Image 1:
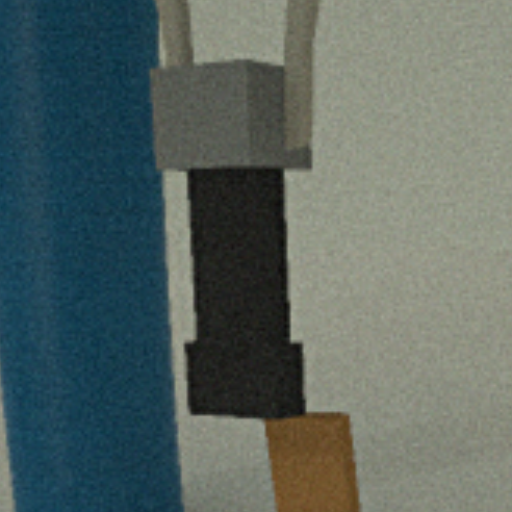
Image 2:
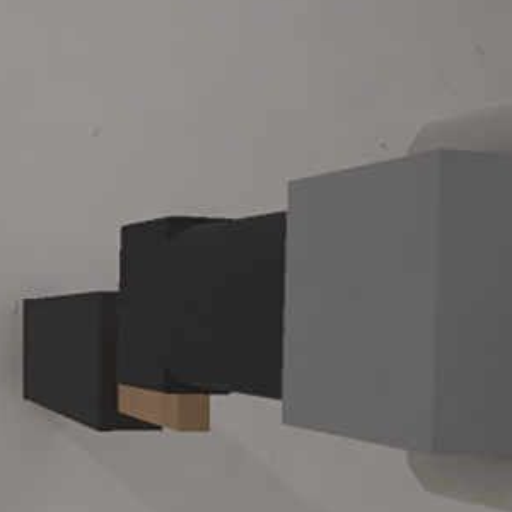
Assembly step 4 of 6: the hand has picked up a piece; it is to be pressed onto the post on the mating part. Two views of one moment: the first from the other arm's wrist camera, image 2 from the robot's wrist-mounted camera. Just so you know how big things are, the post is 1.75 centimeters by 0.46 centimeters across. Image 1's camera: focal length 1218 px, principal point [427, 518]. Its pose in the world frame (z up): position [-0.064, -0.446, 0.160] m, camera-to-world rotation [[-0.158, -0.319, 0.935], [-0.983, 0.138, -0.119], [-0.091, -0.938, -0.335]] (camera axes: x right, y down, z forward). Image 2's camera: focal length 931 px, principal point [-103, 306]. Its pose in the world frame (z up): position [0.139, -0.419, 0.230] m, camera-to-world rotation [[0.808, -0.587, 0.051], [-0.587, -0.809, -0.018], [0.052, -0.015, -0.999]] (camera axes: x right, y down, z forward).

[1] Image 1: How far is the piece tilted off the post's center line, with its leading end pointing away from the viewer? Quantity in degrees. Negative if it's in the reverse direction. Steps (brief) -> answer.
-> If it were straight, the piece would be seen about 76° from end-on
It's seen about 82° from end-on
Its tail end leans 82 - 76 = 6° away from the viewer, so its leading end points toward the viewer
=> -6

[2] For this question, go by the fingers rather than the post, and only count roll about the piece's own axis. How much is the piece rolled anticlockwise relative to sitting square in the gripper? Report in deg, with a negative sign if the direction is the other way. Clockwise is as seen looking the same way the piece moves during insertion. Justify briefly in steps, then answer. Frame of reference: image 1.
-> Across its leading end, its midline runs from [202, 411] to [293, 417]
Square in the fingers, that would run from [201, 411] to [294, 417]
So it's rolled about 2° clockwise
=> -2

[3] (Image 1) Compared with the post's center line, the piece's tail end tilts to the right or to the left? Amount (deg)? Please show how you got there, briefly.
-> Leading end at [246, 414]
50 mm back along its center line: [234, 151]
If it were straight, that would be at [208, 152]
The difference has a component of 25.3 px to the right
At about 5.4 px/mm, that's 25.3 / 5.4 = 4.7 mm
Its tail end leans asin(4.7 / 50) = 5° that way, so its leading end points to the left
=> 5° right
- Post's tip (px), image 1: [305, 414]
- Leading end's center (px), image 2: [148, 305]
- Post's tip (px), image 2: [193, 370]
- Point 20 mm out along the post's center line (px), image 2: [254, 379]
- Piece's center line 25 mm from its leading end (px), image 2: [248, 305]
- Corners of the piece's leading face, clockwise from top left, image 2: [119, 224], [182, 227], [177, 385], [115, 384]
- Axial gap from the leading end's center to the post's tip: 1.7 mm
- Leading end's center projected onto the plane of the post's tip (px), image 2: [145, 305]
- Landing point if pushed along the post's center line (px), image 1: [247, 422]

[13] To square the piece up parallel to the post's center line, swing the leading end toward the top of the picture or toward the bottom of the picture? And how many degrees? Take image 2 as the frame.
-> 0°

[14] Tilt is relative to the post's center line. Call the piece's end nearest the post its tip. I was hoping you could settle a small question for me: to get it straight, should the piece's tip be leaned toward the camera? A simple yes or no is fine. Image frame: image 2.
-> No

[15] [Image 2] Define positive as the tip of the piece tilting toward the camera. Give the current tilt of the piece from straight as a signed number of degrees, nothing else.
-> 8
